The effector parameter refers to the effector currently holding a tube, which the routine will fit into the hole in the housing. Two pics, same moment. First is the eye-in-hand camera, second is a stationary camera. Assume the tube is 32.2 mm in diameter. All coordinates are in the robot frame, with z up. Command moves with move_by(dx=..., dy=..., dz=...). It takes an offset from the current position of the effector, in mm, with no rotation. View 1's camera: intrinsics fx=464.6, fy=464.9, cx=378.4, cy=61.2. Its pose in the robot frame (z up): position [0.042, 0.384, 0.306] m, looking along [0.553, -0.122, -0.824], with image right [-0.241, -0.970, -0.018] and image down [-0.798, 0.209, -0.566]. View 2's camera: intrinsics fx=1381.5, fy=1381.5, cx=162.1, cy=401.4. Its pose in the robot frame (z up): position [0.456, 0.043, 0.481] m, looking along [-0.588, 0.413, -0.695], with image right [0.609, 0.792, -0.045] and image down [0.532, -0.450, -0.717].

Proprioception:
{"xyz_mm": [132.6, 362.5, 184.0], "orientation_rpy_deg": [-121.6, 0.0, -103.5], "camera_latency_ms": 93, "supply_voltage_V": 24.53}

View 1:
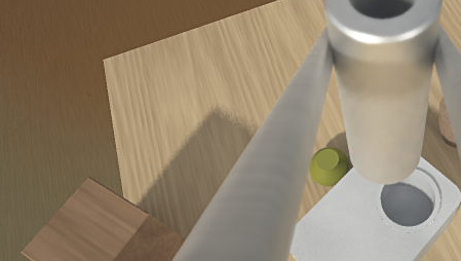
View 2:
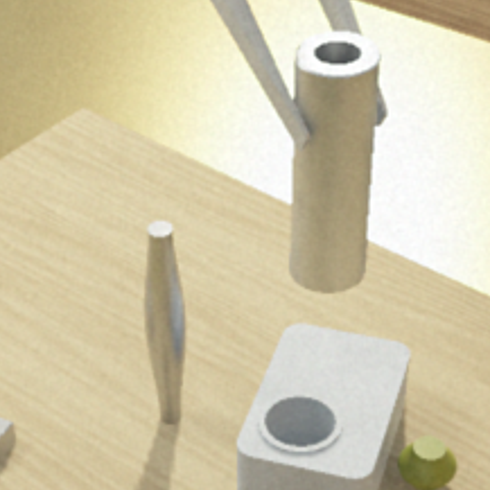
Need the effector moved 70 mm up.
move_by(dx=0.0, dy=0.0, dz=70.0)
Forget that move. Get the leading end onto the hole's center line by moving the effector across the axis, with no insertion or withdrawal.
move_by(dx=1.1, dy=-13.7, dz=0.0)
